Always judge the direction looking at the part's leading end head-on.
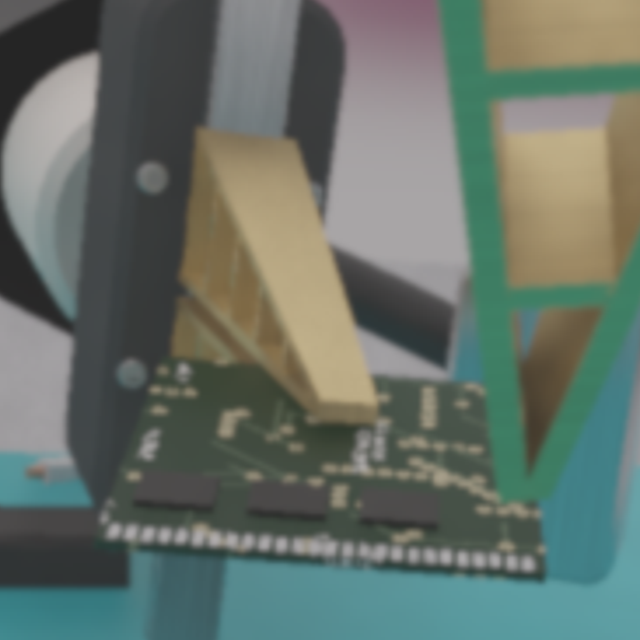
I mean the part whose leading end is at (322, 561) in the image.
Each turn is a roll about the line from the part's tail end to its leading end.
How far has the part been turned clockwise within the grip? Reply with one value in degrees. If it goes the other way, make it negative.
-5
